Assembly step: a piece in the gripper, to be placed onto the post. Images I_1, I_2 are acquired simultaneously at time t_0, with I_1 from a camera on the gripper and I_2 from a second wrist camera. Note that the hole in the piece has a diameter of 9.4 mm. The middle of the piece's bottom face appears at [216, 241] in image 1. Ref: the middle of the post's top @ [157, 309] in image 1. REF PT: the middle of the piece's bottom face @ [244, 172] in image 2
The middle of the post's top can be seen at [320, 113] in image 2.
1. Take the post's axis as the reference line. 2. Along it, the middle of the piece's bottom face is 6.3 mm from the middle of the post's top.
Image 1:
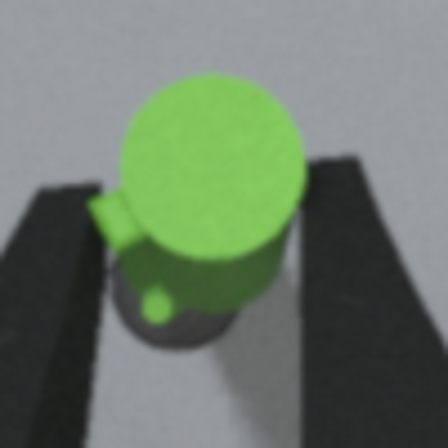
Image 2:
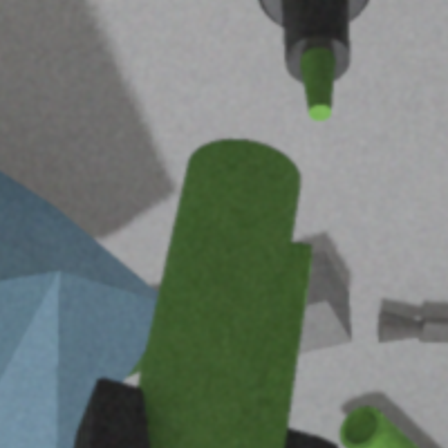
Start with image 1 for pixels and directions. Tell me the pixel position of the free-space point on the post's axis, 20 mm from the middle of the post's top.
[136, 336]
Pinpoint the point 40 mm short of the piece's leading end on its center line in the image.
[213, 179]
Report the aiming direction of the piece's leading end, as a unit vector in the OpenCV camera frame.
[-0.04, 0.26, 0.96]
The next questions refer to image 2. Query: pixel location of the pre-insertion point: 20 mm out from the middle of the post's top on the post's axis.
[326, 245]
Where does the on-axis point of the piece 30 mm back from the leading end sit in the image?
[197, 414]
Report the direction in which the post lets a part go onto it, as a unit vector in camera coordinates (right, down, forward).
[0.13, -0.70, 0.70]
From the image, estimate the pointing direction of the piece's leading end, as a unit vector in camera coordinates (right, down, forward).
[0.25, -0.79, 0.56]
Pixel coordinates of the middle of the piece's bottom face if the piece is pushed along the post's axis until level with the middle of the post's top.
[244, 134]
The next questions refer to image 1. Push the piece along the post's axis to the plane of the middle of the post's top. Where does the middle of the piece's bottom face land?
[220, 235]
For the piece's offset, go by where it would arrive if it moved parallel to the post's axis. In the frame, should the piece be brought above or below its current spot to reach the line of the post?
Below
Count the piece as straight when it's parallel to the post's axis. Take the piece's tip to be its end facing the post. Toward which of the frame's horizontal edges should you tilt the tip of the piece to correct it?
Toward the top edge
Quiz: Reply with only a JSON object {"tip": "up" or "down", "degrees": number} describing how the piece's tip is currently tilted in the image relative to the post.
{"tip": "down", "degrees": 11}
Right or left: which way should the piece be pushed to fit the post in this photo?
It should be pushed to the left.
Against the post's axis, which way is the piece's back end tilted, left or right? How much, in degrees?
Right, 3°
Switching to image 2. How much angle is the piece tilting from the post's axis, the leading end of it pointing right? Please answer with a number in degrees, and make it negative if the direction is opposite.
8
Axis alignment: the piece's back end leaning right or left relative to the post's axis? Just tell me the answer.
Left
